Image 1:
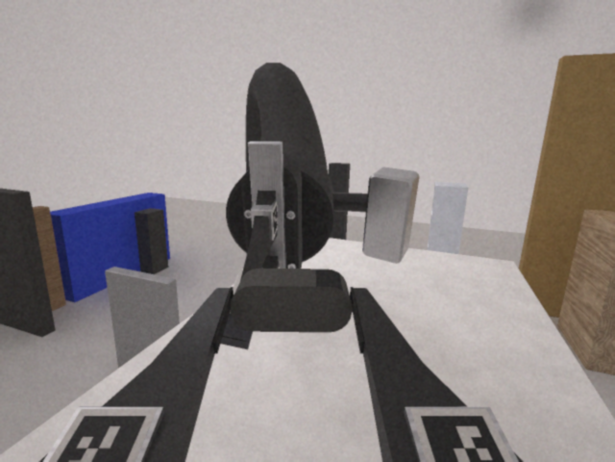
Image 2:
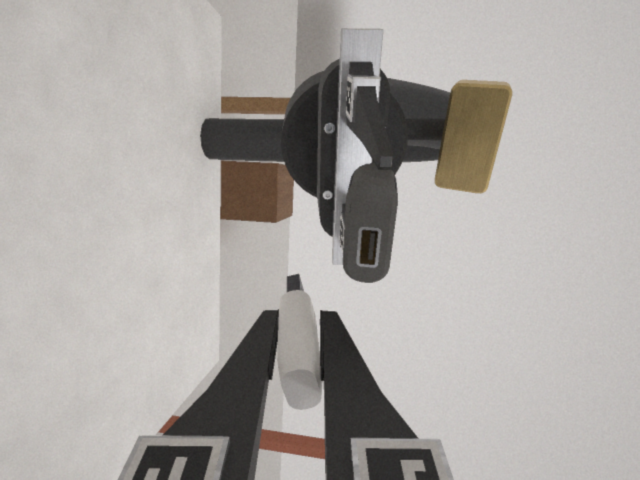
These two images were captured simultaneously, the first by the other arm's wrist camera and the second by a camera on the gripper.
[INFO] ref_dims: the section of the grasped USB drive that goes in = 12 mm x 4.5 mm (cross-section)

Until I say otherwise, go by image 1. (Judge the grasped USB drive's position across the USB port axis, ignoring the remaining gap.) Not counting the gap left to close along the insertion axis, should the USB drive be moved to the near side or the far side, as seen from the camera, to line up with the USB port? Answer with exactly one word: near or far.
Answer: near

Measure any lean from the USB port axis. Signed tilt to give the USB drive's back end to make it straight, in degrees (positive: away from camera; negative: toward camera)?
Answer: +14°

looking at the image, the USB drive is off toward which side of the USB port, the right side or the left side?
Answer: the left side

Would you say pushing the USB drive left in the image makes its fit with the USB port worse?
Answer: Yes
